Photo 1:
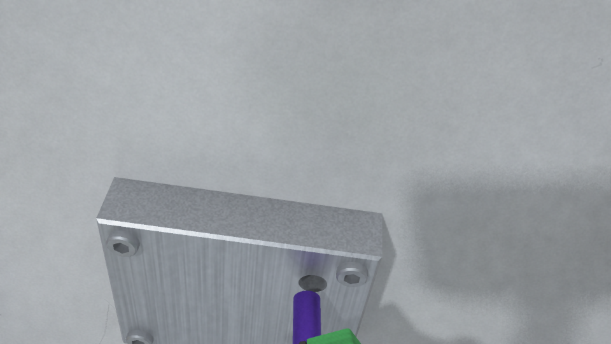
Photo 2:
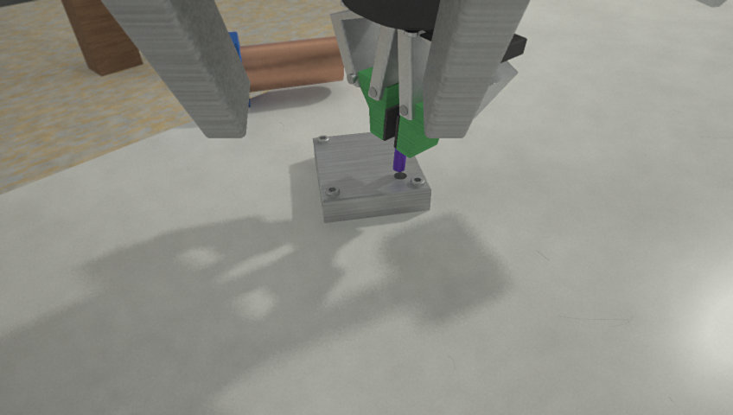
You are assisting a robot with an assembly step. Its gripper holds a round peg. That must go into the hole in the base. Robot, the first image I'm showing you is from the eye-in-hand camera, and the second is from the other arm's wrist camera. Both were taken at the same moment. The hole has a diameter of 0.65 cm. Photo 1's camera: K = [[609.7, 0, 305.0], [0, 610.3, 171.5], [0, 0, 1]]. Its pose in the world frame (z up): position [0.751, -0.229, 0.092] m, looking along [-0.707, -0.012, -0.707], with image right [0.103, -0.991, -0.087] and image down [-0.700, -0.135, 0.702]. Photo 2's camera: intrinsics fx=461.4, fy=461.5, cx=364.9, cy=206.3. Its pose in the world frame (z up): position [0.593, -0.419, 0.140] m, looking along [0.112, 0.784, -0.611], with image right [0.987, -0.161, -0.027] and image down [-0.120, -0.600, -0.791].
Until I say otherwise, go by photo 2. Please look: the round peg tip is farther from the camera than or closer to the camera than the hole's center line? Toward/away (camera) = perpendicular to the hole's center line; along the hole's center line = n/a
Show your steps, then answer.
Photo 2: leading end at (398, 168), hole at (400, 175)
Photo 1: leading end at (306, 299), hole at (312, 283)
Let g be the gap along the axis, d the offset away from photo 2's camera, and s the offset to the right in photo 2
s ≈ -0.8 mm
In photo 2 it looks 3.6 mm out along the axis: 0.83 g + 0.56 d = 3.6
In photo 1 it looks -1.0 mm across the axis (right is positive): -0.96 d + 0.29 s = -1.0
Solving: g = 3.8 mm, d = 0.8 mm
Final answer: Farther
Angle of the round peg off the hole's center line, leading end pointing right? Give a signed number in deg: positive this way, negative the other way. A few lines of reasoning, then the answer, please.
Leading end at (398, 168)
10 mm back along its center line: (400, 151)
If it were straight, that would be at (399, 150)
The difference has a component of 1.7 px right
At about 2.12 px/mm, that's 1.7 / 2.12 = 0.8 mm
Its tail end leans asin(0.8 / 10) = 5° that way, so its leading end points left
Final answer: -5
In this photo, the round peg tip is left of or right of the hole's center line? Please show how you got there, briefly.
Leading end at (398, 168), hole at (400, 175)
Gap along the axis ≈ 3.8 mm
Pushed straight in, it lands at (398, 174)
Its miss has a component of 1.7 px left
Scale that way ≈ 2.04 px/mm
Offset = 1.7 / 2.04 = 0.8 mm
Final answer: Left
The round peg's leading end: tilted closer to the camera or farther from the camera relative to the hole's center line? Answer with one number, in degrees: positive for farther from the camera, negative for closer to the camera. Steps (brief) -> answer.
If it were straight, the round peg would be seen about 57° from end-on
It's seen about 53° from end-on
Its tail end leans 57 - 53 = 4° closer to the camera, so its leading end points farther from the camera
Final answer: 4
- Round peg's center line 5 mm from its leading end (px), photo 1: (306, 318)
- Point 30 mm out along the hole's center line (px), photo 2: (401, 120)
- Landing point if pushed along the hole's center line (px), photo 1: (308, 284)
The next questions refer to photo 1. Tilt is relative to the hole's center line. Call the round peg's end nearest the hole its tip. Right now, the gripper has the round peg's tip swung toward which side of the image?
Left
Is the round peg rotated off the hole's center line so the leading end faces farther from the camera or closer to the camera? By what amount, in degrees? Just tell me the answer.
3° farther
